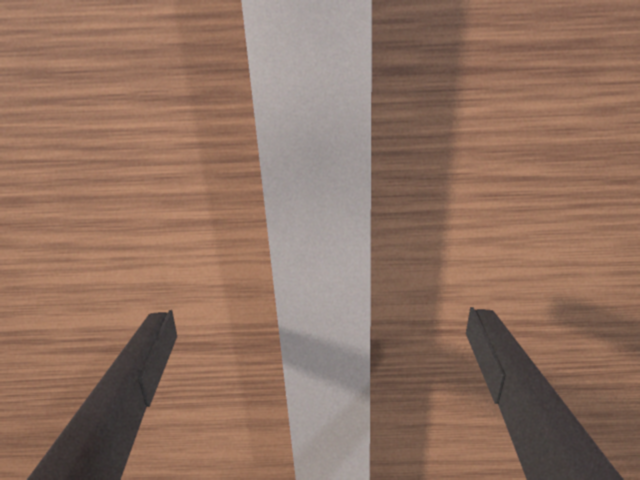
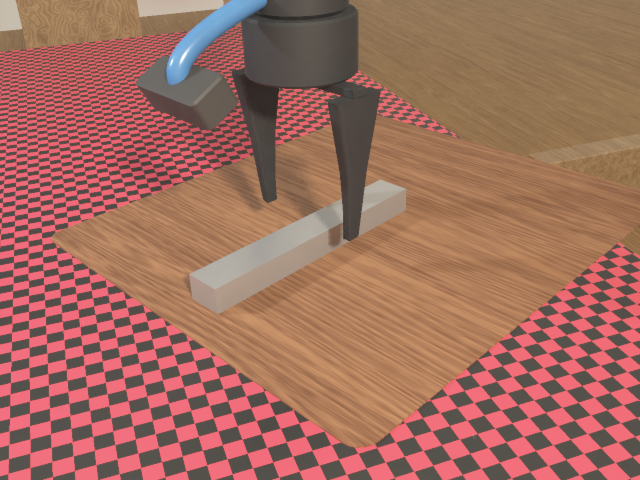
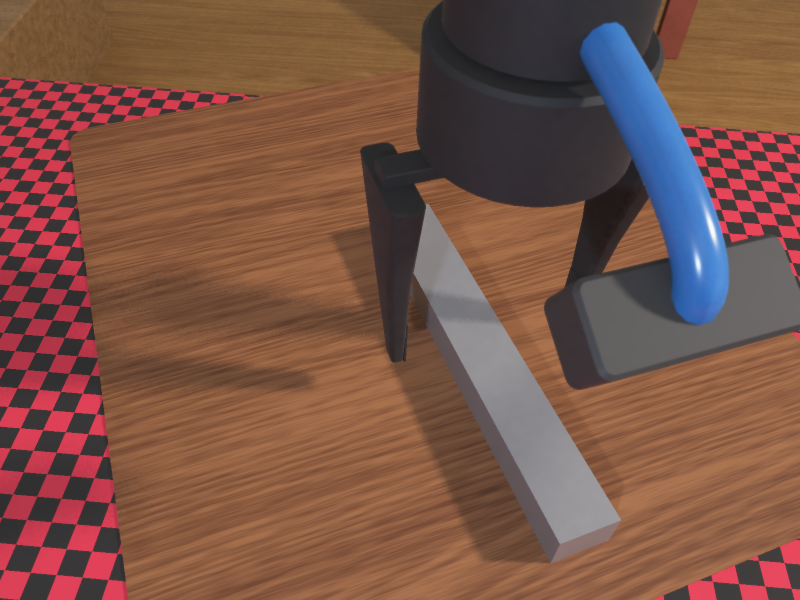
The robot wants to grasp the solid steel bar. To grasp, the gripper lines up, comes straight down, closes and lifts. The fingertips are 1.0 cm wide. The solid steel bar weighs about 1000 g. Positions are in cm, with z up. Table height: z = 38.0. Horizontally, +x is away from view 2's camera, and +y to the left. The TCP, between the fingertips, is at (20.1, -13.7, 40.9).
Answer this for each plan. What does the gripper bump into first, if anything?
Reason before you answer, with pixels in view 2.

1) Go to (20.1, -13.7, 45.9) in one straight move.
Path of the gripper's tip: (308, 218) to (305, 160)
Height above the table: 2.9 cm to 7.9 cm
Nothing is in the way.
Answer: Nothing
